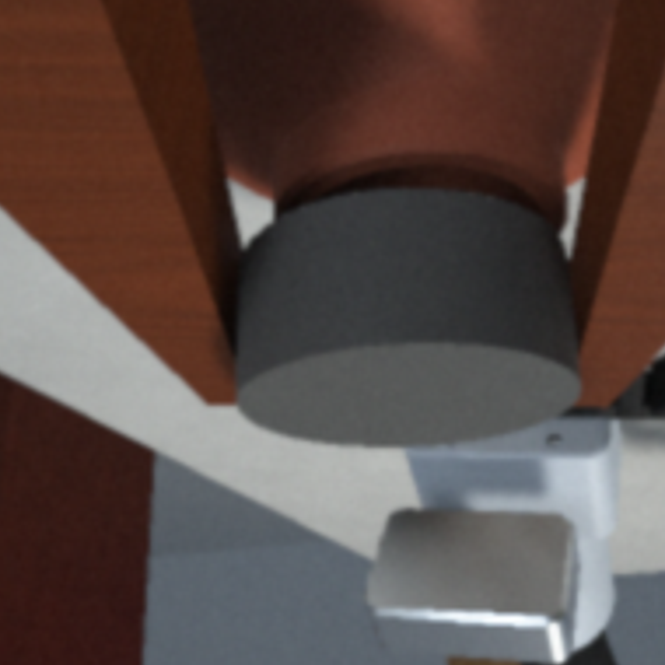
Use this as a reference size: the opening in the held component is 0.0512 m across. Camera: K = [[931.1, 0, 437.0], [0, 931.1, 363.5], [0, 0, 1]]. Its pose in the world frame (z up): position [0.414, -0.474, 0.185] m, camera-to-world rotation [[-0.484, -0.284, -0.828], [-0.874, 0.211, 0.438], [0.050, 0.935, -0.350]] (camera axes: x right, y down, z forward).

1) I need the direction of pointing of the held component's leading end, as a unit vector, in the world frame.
[0.01, -0.01, -1.00]
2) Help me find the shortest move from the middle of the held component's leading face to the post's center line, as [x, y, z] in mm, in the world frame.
[-2.1, -2.5, 0.0]
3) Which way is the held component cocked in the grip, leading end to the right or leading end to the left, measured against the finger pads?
left
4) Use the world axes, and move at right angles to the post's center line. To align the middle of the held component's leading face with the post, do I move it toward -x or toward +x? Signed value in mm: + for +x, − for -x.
-2
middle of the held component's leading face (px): (404, 270)
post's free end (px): (421, 231)
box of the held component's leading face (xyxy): [240, 187, 566, 330]
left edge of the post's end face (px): (280, 237)
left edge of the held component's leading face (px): (242, 277)
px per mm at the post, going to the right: 5.9
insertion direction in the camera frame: [-0.05, -0.94, 0.35]
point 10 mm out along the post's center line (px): (424, 284)
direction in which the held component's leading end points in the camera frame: [-0.05, -0.94, 0.33]
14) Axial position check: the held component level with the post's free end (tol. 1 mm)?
no
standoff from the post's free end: 7 mm
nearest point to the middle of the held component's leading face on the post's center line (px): (423, 271)
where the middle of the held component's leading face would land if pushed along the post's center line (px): (403, 230)
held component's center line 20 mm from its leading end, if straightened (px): (409, 382)
